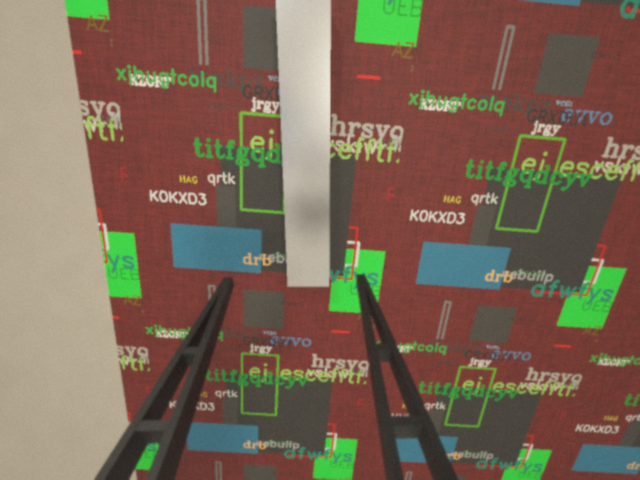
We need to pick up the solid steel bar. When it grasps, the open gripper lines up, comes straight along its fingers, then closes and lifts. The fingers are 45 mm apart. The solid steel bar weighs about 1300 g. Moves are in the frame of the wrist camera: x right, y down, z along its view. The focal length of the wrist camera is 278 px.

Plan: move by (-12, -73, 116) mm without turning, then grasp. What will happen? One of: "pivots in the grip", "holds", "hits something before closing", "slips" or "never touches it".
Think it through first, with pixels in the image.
Open fingertips: (263, 165) and (321, 164)
Their height above the table: 12 mm
Way in: a finger hits the solid steel bar at (321, 173).
Answer: hits something before closing
